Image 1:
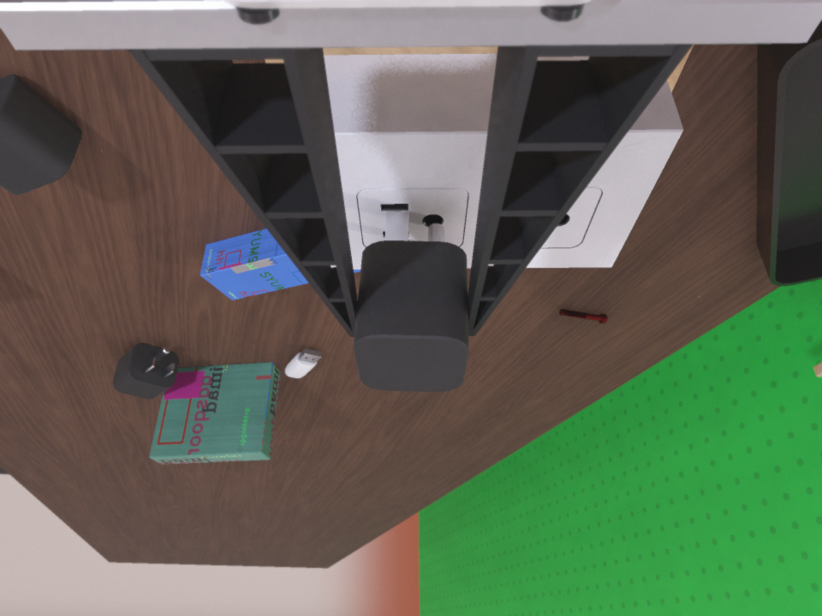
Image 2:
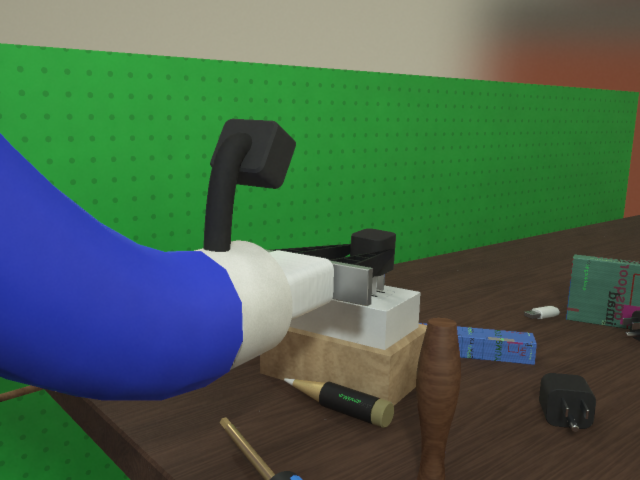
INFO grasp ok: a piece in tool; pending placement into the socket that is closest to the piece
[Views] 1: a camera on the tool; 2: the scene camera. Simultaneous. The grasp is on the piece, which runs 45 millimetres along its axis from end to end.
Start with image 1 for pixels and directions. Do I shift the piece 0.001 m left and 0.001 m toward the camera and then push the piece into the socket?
Not yet. Tilt the piece's tail end 2 degrees right, pivoting on its tip. Then make that move, and guide it straight in.
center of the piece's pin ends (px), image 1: (416, 226)
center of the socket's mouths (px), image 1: (412, 221)
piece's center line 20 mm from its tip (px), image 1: (414, 283)
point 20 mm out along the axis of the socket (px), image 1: (413, 278)
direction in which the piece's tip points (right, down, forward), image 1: [0.03, -0.85, 0.52]
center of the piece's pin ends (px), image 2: (370, 290)
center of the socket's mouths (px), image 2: (370, 292)
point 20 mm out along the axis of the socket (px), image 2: (371, 267)
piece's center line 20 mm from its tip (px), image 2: (371, 265)
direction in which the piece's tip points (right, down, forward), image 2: [-0.05, 0.97, 0.25]
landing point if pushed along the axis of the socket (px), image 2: (370, 292)
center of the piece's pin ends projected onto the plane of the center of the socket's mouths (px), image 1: (416, 222)
